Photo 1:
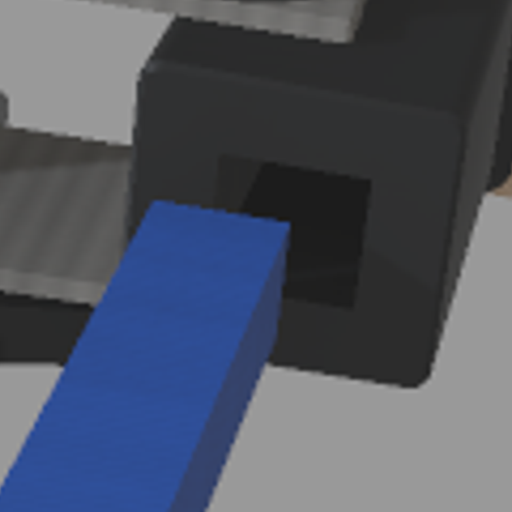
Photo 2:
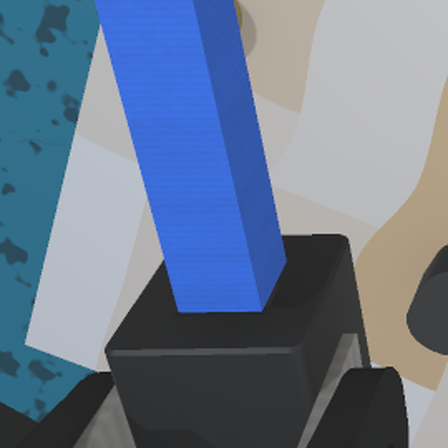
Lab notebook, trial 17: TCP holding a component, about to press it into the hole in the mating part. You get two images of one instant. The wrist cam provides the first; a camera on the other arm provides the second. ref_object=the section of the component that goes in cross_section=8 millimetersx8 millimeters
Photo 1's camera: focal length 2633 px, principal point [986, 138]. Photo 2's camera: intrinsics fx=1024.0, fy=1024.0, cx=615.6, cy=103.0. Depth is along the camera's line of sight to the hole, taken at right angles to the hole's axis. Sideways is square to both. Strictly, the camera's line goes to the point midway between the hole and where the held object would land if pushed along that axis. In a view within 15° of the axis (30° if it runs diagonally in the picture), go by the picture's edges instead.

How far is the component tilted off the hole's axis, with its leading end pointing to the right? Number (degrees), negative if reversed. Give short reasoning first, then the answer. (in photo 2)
Leading end at [234, 287]
20 mm back along its center line: [192, 108]
If it were straight, that would be at [190, 108]
The difference has a component of 2.0 px to the right
At about 12.01 px/mm, that's 2.0 / 12.01 = 0.2 mm
Its rear end leans asin(0.2 / 20) = 1° that way, so its leading end points to the left
Final answer: -1
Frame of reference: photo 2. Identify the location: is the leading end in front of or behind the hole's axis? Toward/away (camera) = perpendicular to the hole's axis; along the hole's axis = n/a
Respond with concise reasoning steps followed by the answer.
Photo 2: leading end at [234, 287], hole at [234, 287]
Photo 1: leading end at [216, 267], hole at [287, 232]
Let g be the gap along the axis, d the offset away from photo 2's camera, and s the offset to the right in photo 2
s ≈ 0.0 mm
In photo 2 it looks 0.0 mm out along the axis: 0.83 g + 0.56 d = 0.0
In photo 1 it looks 3.5 mm out along the axis: 0.5 g - 0.56 d + 0.66 s = 3.5
Solving: g = 2.6 mm, d = -3.9 mm
Final answer: in front
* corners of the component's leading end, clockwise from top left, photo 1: [154, 197], [291, 221], [276, 335], [143, 313]
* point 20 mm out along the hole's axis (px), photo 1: [213, 402]
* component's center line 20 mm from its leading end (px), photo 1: [133, 447]
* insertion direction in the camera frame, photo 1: [-0.04, -0.43, 0.90]
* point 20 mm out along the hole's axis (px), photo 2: [192, 116]
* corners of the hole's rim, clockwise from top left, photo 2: [206, 261], [291, 260], [264, 315], [173, 316]
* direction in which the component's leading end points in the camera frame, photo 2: [0.02, 0.89, 0.46]
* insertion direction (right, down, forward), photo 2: [0.03, 0.89, 0.46]
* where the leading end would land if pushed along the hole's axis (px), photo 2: [240, 309]
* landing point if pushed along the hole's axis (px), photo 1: [226, 247]
